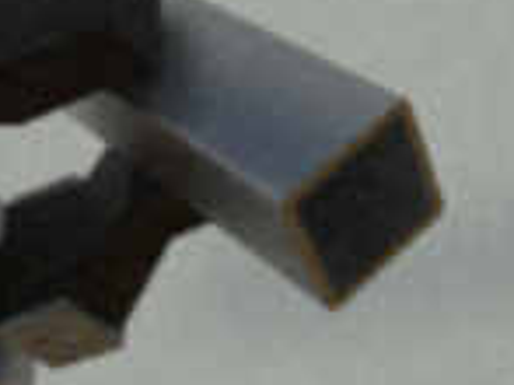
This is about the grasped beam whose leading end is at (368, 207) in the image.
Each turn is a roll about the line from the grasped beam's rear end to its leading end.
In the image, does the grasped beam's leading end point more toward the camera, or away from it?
Toward

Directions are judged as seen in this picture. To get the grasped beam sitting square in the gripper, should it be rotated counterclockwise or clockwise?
Counterclockwise

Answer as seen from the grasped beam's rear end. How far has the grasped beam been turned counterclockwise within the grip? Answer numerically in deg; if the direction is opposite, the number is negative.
16

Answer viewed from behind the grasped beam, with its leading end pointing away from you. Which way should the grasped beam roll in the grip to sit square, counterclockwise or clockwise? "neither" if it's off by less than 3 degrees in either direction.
Clockwise

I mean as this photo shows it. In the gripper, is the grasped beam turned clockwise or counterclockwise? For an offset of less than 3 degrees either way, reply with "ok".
Clockwise
